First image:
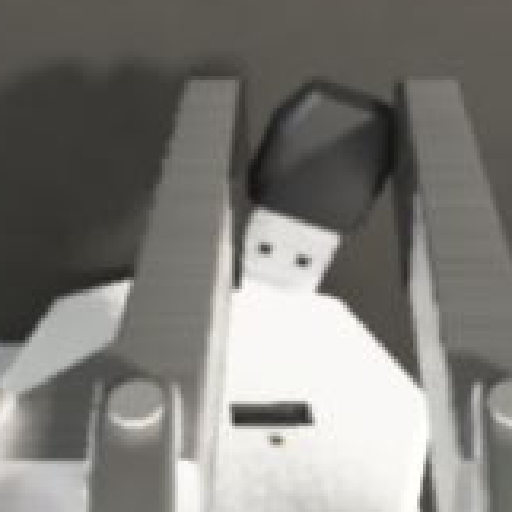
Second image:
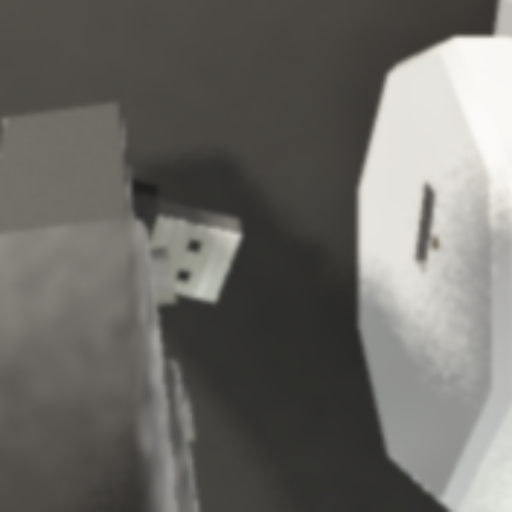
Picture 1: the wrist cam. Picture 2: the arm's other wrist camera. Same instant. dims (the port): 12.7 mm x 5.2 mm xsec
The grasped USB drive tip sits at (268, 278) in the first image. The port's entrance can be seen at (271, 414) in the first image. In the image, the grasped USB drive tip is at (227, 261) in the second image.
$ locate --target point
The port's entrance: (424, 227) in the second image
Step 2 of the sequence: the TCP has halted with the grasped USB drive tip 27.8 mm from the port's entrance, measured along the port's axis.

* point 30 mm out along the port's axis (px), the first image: (302, 254)
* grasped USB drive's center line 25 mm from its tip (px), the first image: (339, 127)
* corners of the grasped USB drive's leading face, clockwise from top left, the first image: (228, 255), (309, 281), (309, 301), (226, 274)
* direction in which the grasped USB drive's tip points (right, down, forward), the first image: [-0.38, 0.85, 0.38]
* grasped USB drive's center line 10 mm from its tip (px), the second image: (159, 244)
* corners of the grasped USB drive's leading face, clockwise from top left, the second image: (239, 218), (241, 236), (215, 303), (214, 284)
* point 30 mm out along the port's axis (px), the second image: (211, 223)
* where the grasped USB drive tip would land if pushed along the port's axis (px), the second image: (425, 265)
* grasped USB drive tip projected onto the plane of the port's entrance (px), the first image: (242, 427)
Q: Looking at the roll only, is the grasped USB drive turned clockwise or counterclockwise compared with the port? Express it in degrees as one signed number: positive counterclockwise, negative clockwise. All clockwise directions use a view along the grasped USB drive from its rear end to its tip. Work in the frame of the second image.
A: -9.8
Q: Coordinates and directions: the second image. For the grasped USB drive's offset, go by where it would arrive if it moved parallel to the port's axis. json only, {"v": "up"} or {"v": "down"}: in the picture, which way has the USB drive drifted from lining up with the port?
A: {"v": "down"}
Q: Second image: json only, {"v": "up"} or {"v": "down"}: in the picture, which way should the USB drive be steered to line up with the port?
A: {"v": "up"}
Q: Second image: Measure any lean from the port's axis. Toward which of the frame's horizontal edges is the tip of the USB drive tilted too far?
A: Toward the bottom edge
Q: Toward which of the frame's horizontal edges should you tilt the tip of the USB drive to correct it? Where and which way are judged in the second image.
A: Toward the top edge
